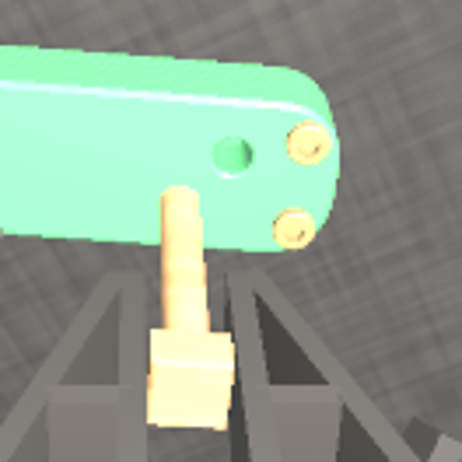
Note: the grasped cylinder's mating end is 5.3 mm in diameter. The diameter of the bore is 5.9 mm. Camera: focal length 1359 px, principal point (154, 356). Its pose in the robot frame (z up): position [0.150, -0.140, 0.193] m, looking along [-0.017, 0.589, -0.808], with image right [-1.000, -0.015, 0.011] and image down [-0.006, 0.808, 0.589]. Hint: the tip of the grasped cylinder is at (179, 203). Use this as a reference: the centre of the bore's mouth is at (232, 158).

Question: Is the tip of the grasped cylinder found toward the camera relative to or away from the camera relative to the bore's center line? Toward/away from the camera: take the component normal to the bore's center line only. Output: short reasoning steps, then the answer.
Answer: Tip at (179, 203), bore at (232, 158)
Gap along the axis ≈ 22.3 mm
Pushed straight in, it lands at (175, 127)
Its miss has a component of 36.3 px toward the camera
Scale that way ≈ 6.13 px/mm
Offset = 36.3 / 6.13 = 5.9 mm
Answer: toward
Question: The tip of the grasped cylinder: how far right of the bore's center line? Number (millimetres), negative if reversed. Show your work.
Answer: Tip at (179, 203), bore at (232, 158)
Gap along the axis ≈ 22.3 mm
Pushed straight in, it lands at (175, 127)
Its miss has a component of 54.5 px left
Scale that way ≈ 6.83 px/mm
Offset = 54.5 / 6.83 = 8.0 mm
Answer: -8.0
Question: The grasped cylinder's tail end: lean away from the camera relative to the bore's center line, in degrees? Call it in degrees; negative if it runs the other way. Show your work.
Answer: Tip at (179, 203)
30 mm back along its center line: (185, 334)
If it were straight, that would be at (185, 334)
The difference has a component of 0.0 px toward the camera
At about 7.14 px/mm, that's 0.0 / 7.14 = 0.0 mm
Its tail end leans asin(0.0 / 30) = 0° that way
Answer: 0
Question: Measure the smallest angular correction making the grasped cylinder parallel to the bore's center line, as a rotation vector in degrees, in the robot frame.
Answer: [0, 0, 0]
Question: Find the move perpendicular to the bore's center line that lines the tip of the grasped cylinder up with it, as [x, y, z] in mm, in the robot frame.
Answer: [-8.6, 5.0, 0.0]
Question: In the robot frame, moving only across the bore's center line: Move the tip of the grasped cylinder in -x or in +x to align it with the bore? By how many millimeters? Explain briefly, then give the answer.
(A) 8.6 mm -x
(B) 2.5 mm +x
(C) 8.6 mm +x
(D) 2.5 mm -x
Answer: Move right ≈ 8.0 mm, along [-0.99, -0.11, 0.00]
Move away from the camera ≈ 5.9 mm, along [-0.11, 0.99, 0.00]
x: 8.0 × -0.99 + 5.9 × -0.11 = -8.6 mm
Answer: A
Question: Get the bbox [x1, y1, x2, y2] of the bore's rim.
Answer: [212, 140, 252, 176]
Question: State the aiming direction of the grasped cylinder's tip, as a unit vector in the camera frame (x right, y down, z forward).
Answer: [-0.01, -0.59, 0.81]
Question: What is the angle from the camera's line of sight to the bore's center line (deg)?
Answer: 28
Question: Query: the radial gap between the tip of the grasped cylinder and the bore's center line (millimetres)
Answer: 9.9
